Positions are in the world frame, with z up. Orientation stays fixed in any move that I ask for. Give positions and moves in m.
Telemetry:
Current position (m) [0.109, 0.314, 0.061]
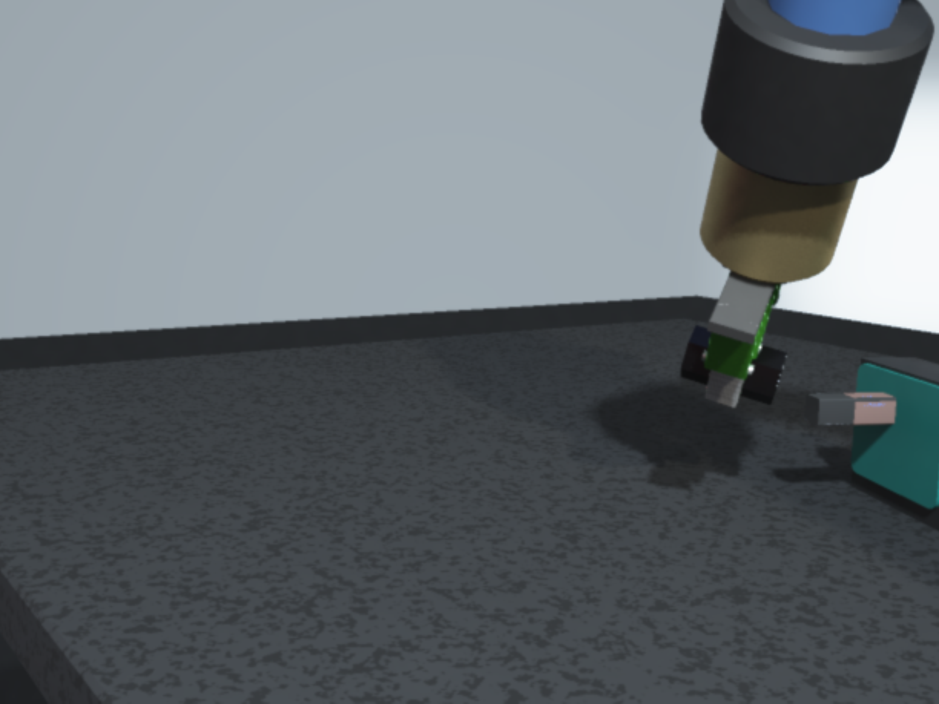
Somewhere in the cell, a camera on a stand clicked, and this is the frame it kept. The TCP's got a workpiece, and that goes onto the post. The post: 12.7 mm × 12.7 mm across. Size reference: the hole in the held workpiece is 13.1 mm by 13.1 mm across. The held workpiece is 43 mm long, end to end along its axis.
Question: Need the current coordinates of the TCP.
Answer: [0.109, 0.314, 0.061]
